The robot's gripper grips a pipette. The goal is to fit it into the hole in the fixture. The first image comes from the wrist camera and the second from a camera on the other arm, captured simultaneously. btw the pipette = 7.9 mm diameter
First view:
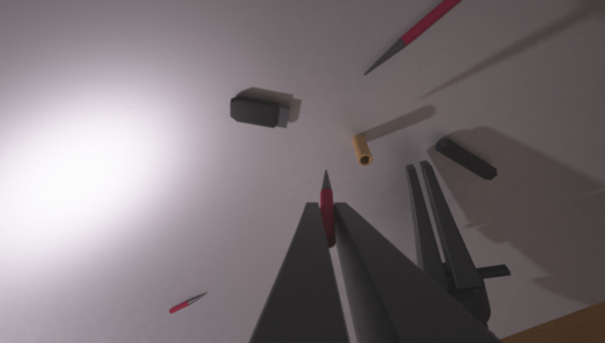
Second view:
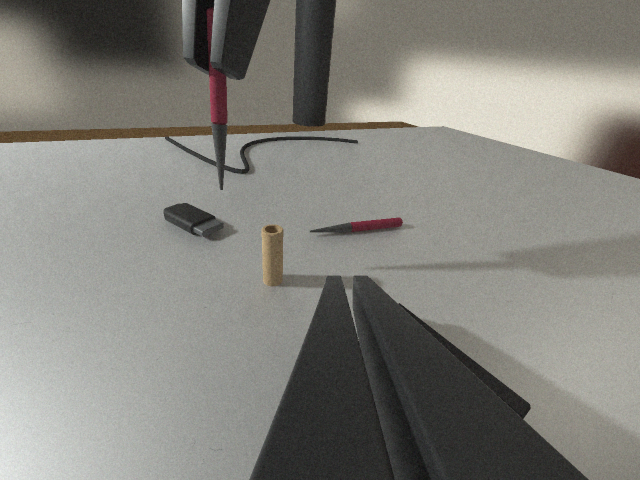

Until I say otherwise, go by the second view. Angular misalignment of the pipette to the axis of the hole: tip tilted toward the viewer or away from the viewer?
Toward
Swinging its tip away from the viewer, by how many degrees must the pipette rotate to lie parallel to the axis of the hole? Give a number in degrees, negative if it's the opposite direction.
+9
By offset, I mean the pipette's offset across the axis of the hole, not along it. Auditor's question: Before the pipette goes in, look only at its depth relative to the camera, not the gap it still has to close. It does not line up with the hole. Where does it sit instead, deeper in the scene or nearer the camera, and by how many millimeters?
Deeper in the scene, 19 mm
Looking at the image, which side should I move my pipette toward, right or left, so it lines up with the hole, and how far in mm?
Right, 26 mm
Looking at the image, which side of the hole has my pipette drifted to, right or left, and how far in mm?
Left, 26 mm
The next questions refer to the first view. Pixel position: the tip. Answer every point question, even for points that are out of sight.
(326, 170)
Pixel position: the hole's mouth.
(365, 160)
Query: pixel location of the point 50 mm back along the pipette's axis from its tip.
(326, 206)
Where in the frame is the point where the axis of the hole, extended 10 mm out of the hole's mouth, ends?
(367, 167)
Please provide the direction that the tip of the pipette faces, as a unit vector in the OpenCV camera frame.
[0.07, -0.42, 0.90]
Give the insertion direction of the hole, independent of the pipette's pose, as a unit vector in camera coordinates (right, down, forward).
[0.03, -0.56, 0.83]
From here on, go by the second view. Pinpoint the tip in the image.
(221, 189)
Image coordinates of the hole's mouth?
(272, 229)
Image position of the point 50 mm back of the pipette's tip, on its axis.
(218, 88)
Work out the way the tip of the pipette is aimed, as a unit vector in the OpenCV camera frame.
[-0.10, 0.92, 0.38]
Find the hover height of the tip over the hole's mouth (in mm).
16 mm
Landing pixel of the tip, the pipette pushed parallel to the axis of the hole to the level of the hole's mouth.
(224, 214)
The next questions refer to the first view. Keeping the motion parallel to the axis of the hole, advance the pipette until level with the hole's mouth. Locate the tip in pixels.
(325, 160)
